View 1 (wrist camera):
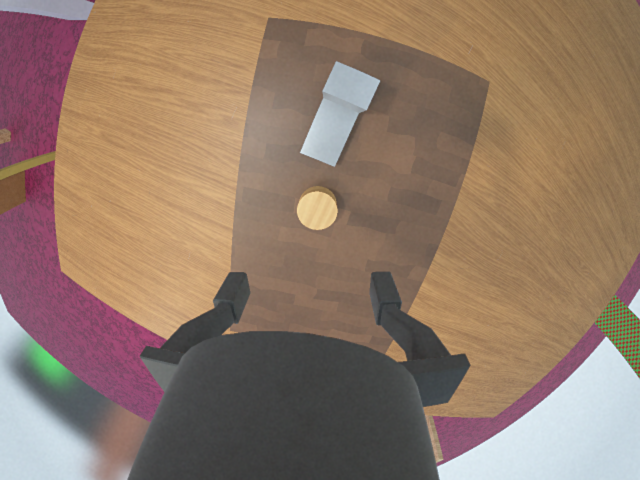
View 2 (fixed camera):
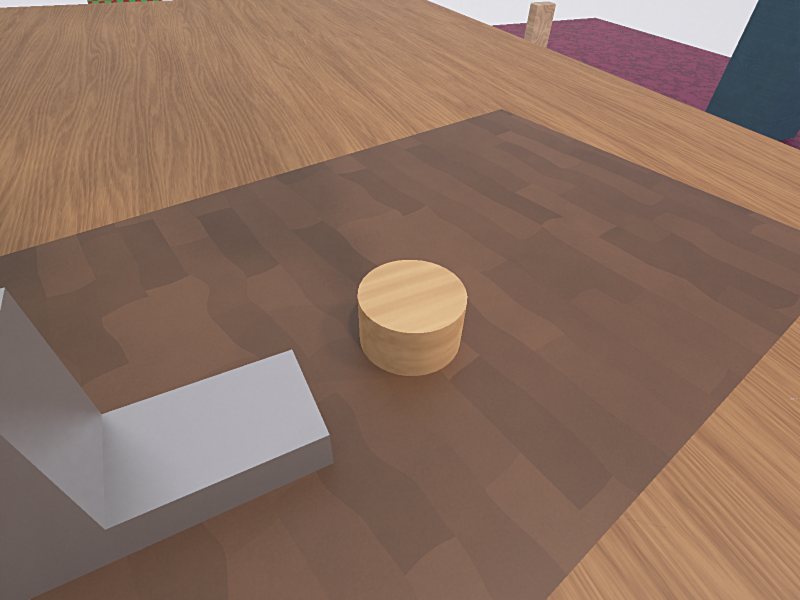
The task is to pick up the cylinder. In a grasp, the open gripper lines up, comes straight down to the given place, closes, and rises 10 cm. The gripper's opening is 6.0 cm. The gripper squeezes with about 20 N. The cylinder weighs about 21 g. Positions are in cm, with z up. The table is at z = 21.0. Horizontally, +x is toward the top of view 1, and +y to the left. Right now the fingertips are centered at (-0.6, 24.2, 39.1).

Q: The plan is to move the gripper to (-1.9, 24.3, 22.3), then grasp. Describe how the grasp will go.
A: It's held firmly, and lifts cleanly.

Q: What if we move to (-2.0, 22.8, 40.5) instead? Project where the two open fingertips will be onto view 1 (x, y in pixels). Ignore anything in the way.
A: (272, 325) and (397, 323)

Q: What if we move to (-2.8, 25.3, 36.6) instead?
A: (246, 289) and (342, 290)

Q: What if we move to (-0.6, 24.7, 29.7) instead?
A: (273, 217) and (346, 216)

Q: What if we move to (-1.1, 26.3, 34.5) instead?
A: (237, 249) and (326, 248)

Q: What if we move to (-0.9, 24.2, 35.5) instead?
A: (264, 254) and (361, 253)

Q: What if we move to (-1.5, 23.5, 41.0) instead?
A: (254, 324) and (386, 324)

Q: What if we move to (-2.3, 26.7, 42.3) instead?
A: (189, 347) and (316, 358)

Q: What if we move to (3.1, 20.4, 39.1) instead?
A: (323, 213) and (454, 214)
